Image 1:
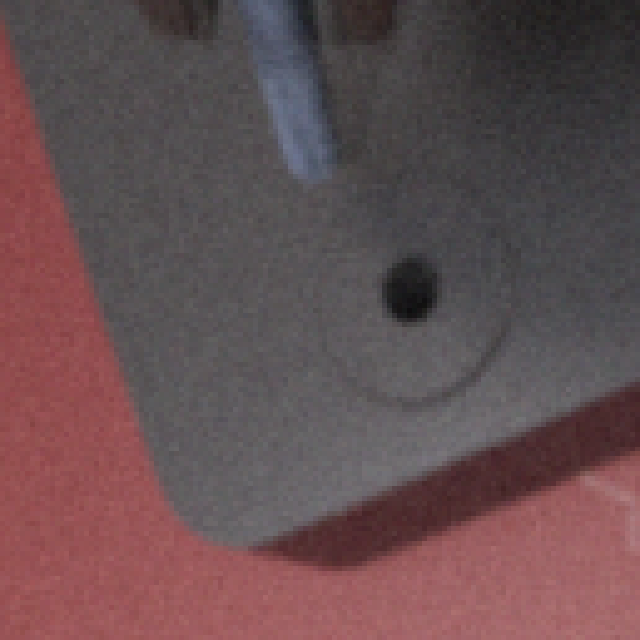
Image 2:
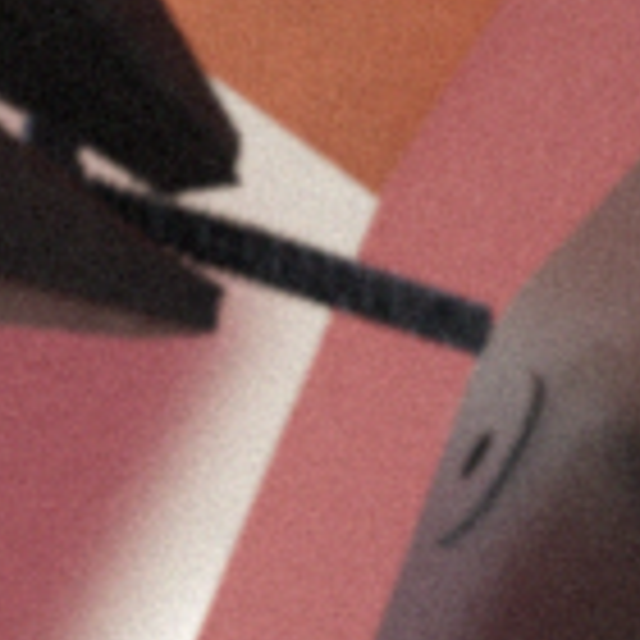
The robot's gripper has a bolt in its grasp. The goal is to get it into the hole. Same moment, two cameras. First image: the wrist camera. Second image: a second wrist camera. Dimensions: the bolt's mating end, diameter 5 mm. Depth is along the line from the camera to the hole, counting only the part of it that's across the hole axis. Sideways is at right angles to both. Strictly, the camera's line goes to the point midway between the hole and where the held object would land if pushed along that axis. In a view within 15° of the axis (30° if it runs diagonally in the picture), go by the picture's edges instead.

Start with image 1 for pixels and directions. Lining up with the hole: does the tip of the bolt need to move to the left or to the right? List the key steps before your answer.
Tip at (313, 151), hole at (410, 290)
Gap along the axis ≈ 6.7 mm
Pushed straight in, it lands at (343, 182)
Its miss has a component of 65.5 px to the left
Scale that way ≈ 10.17 px/mm
Offset = 65.5 / 10.17 = 6.4 mm
Answer: Right

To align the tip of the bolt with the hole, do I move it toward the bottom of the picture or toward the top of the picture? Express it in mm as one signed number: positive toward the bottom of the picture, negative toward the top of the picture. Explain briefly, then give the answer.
Tip at (313, 151), hole at (410, 290)
Gap along the axis ≈ 6.7 mm
Pushed straight in, it lands at (343, 182)
Its miss has a component of 115.1 px toward the top of the picture
Scale that way ≈ 12.17 px/mm
Offset = 115.1 / 12.17 = 9.5 mm
Answer: +9.5

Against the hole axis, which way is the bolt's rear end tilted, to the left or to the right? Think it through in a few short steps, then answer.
Tip at (313, 151)
20 mm back along its center line: (281, 22)
If it were straight, that would be at (194, 29)
The difference has a component of 80.9 px to the right
At about 12.98 px/mm, that's 80.9 / 12.98 = 6.2 mm
Its rear end leans asin(6.2 / 20) = 18° that way, so its tip points to the left
Answer: Right

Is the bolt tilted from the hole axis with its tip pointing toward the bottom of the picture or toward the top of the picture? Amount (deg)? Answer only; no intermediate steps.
0°
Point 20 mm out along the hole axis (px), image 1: (321, 206)
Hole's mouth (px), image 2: (476, 454)
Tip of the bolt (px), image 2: (483, 331)
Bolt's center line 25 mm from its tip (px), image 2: (180, 231)
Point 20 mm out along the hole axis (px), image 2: (286, 332)
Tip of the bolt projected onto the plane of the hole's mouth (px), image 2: (544, 375)

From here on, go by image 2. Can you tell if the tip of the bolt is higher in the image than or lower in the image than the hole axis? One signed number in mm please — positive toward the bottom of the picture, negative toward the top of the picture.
-9.7

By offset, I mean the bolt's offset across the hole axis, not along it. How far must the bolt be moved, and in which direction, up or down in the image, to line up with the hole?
9.7 mm down
